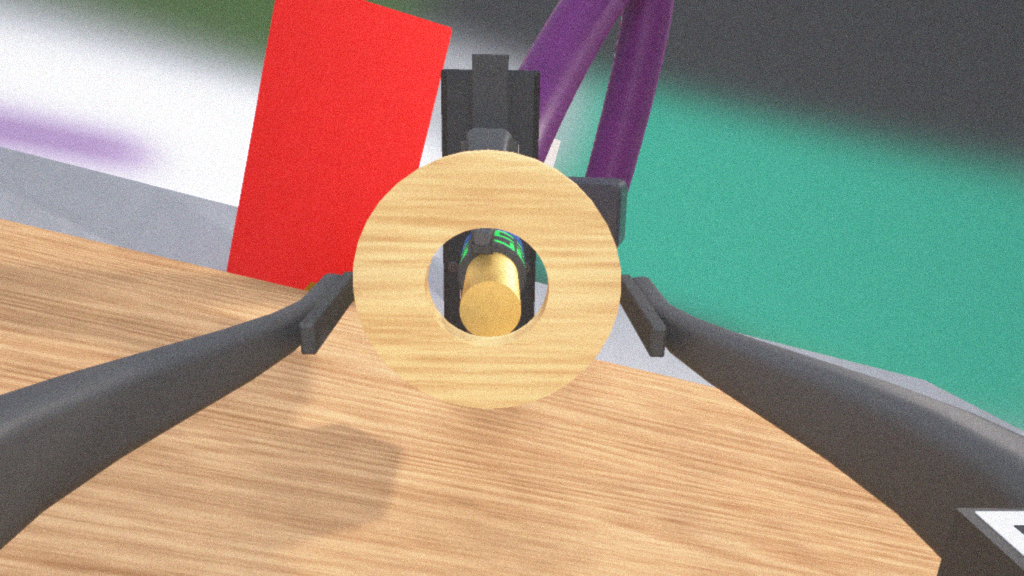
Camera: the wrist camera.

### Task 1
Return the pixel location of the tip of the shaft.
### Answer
(490, 310)

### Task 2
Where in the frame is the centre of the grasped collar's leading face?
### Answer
(487, 281)

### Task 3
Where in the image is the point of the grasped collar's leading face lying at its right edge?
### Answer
(616, 289)

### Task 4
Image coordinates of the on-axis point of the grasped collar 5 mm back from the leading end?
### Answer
(486, 288)

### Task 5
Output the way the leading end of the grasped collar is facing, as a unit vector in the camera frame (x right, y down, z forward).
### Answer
[0.02, -0.31, 0.95]

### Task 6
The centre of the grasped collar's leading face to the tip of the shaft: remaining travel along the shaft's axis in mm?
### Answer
8.2 mm

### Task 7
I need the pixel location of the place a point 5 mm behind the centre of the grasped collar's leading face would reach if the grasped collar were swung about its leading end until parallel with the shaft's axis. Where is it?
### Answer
(487, 288)

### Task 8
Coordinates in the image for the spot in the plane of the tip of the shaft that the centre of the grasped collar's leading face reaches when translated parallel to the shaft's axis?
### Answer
(488, 270)

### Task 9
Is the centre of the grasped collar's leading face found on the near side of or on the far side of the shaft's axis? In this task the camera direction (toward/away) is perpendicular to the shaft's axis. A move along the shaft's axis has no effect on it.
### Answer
near side

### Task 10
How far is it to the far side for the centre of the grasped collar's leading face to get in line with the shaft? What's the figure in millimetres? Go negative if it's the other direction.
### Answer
9.5

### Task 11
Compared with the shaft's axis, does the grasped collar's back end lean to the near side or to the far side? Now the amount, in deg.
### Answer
0°

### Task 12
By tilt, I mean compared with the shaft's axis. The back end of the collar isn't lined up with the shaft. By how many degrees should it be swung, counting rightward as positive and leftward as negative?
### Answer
+2°

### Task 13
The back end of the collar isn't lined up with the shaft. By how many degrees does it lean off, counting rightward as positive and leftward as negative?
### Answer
-2°

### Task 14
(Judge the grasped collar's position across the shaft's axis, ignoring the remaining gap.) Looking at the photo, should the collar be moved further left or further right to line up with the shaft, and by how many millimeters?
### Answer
Further right, 0.9 mm
